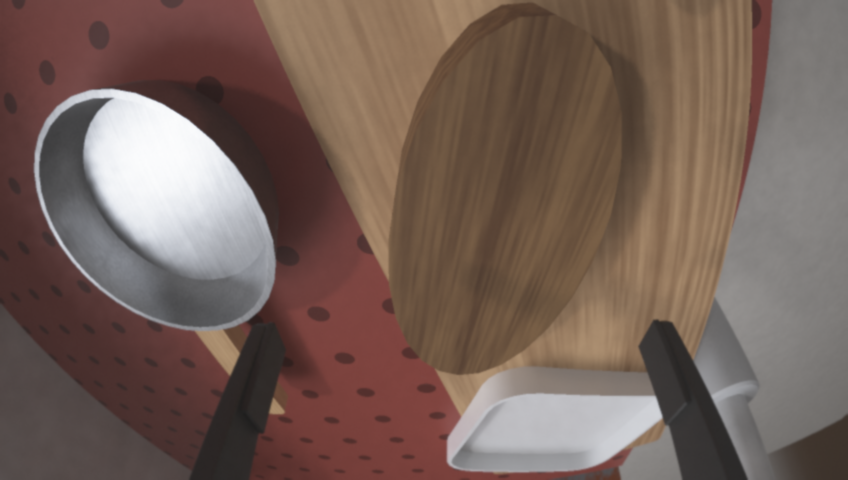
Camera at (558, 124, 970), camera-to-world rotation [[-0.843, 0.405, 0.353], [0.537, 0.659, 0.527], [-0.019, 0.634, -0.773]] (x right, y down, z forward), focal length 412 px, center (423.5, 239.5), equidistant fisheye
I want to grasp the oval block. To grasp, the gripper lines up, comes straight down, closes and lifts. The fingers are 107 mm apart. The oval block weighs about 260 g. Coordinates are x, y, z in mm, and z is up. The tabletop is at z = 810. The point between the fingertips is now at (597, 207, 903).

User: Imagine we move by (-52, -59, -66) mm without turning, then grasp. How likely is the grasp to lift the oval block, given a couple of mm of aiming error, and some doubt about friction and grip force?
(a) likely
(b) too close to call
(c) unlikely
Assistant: c
